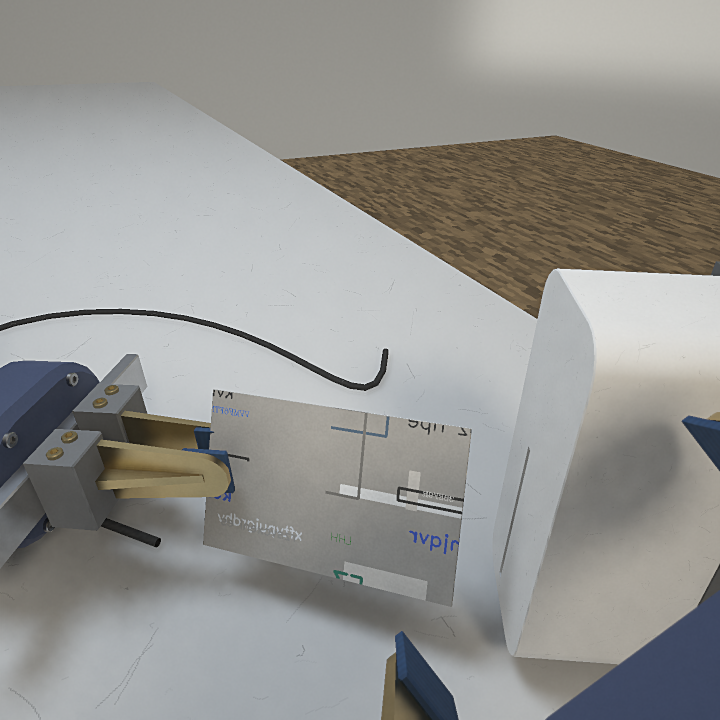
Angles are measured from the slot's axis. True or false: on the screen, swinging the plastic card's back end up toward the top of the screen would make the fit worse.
True
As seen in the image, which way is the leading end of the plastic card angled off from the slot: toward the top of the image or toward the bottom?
bottom
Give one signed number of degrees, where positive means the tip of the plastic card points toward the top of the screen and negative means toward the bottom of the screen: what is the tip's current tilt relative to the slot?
-8
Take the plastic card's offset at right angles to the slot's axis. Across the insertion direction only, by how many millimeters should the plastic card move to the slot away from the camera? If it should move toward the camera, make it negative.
+10.4 mm
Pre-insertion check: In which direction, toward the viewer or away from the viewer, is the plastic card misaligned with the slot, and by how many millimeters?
Toward the viewer, 10.4 mm
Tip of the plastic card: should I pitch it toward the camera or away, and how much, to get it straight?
Away, 14°
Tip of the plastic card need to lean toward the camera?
No
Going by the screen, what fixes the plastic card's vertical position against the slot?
Bring it higher
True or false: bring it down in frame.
False
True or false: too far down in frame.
True
